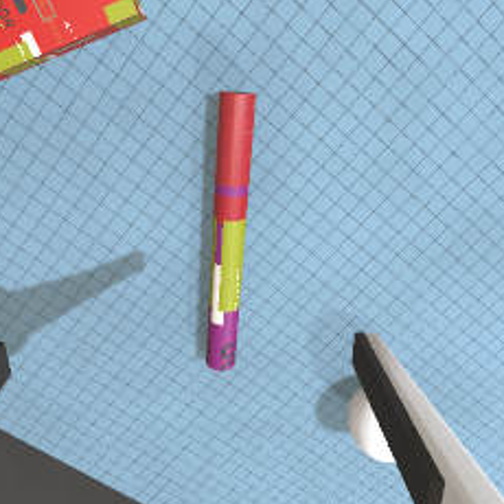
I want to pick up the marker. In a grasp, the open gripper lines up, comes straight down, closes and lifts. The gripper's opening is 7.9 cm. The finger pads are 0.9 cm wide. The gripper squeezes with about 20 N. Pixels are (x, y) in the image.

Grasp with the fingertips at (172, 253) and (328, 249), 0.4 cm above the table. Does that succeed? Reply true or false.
true
